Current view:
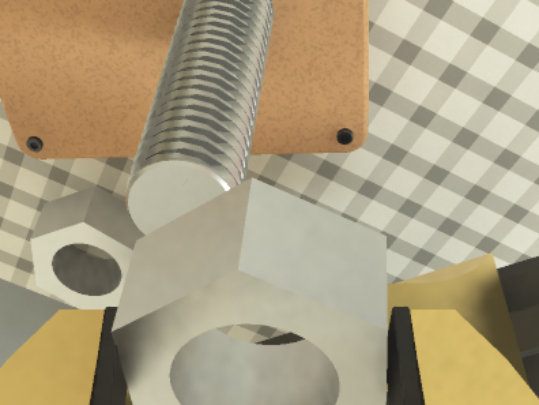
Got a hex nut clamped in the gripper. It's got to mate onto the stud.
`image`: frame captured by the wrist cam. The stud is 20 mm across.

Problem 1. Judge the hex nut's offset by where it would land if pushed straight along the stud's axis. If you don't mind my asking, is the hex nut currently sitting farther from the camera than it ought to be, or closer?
closer
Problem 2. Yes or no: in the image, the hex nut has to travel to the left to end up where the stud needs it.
Yes
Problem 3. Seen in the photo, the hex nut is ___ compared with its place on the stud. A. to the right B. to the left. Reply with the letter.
A
